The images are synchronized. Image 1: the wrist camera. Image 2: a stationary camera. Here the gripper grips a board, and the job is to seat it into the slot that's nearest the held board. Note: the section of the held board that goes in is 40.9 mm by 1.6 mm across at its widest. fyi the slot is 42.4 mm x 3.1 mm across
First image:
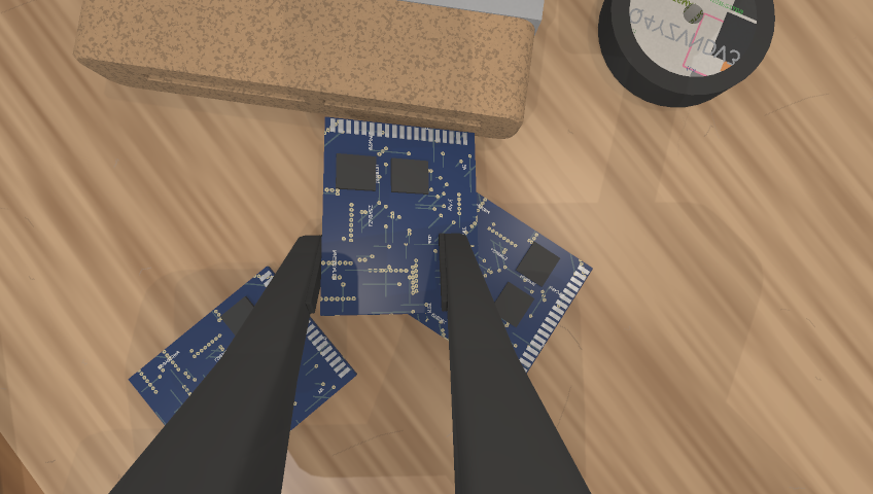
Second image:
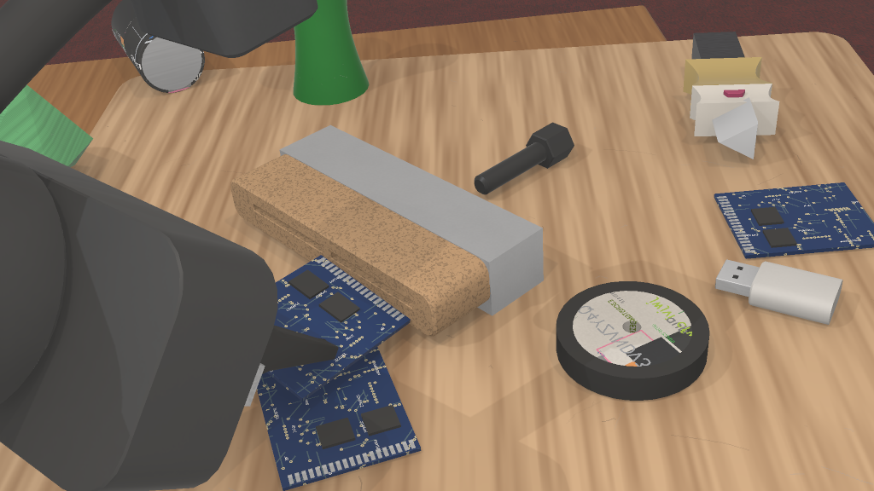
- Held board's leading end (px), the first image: (402, 125)
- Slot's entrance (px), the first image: (402, 113)
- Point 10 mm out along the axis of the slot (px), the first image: (396, 149)
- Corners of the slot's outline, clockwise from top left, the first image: (321, 99), (481, 122), (480, 126), (324, 104)
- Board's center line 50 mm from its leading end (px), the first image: (403, 312)
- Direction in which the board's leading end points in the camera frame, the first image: [-0.02, -0.99, 0.14]
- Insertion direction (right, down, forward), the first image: [0.14, -0.99, 0.05]
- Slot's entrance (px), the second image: (369, 278)
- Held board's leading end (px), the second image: (364, 287)
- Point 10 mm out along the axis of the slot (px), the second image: (346, 292)
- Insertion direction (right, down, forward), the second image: [0.73, -0.44, 0.53]
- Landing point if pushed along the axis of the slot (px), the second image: (370, 284)
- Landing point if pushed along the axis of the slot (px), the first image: (404, 116)
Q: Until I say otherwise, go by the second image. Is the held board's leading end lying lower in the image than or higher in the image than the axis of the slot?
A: Lower
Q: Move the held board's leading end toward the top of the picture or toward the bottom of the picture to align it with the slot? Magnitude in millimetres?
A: Up, 1.9 mm
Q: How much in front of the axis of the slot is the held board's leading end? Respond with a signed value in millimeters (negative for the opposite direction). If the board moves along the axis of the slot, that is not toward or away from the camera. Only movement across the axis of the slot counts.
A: -1.2
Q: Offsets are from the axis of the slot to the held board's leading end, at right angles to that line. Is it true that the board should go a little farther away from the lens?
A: No
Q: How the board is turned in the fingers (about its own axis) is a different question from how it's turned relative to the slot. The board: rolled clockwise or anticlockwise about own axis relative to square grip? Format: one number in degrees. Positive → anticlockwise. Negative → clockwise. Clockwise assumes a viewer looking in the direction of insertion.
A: -14
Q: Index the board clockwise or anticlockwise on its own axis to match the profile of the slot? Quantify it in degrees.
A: Anticlockwise, 15 deg
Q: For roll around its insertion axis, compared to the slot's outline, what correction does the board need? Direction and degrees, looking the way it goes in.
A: Counterclockwise 15°
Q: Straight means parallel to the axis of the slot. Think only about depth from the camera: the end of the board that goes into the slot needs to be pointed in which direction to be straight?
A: Toward the camera
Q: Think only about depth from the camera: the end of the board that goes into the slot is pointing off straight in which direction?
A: Away from the camera
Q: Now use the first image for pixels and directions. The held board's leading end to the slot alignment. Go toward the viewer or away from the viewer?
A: Toward
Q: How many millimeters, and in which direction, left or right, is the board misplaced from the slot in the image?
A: 0.7 mm, right
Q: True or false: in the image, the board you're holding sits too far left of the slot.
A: False
